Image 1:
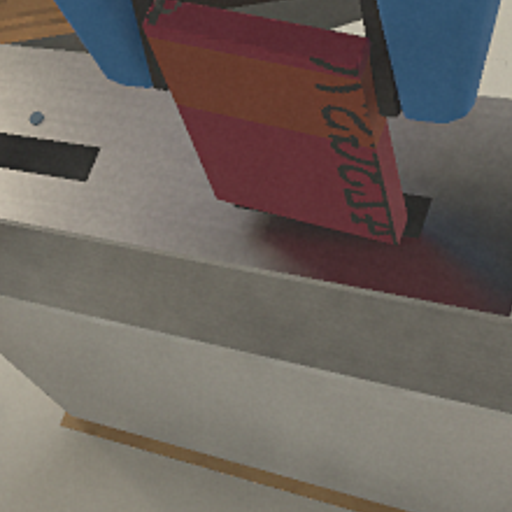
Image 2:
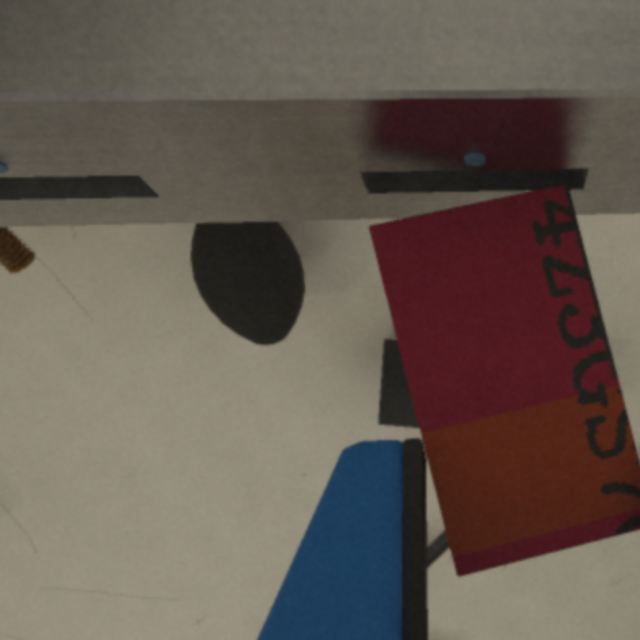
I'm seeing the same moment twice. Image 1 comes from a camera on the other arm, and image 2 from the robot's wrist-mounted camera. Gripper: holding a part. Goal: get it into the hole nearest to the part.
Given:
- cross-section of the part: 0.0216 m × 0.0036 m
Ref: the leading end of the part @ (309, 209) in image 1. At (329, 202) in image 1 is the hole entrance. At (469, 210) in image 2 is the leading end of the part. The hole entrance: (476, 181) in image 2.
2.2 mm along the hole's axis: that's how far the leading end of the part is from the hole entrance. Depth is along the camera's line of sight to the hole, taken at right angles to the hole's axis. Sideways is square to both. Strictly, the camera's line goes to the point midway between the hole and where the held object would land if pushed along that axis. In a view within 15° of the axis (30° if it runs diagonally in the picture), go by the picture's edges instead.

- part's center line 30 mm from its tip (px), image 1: (266, 73)
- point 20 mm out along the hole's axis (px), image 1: (269, 112)
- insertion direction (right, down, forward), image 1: [0.47, 0.54, 0.70]
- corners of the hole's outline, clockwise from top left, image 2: (359, 171), (588, 168), (583, 189), (368, 193)
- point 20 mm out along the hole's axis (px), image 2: (486, 369)
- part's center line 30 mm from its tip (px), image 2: (538, 478)
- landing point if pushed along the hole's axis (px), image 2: (468, 190)
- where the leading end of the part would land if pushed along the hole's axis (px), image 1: (316, 218)
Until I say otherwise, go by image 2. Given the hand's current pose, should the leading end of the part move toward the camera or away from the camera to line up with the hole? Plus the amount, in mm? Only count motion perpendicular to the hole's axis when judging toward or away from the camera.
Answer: toward, 2.2 mm
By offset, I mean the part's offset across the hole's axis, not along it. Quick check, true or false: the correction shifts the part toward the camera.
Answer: True
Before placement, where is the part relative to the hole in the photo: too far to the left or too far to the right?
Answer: It's too far to the left.
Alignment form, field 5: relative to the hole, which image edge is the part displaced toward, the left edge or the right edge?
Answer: Left edge
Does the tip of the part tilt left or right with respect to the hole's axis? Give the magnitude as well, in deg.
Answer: left, 11°
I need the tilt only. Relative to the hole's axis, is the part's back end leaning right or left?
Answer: right
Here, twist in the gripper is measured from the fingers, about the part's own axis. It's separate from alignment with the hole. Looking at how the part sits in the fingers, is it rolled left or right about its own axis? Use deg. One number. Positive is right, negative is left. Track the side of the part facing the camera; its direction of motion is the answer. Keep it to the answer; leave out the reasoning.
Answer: 0
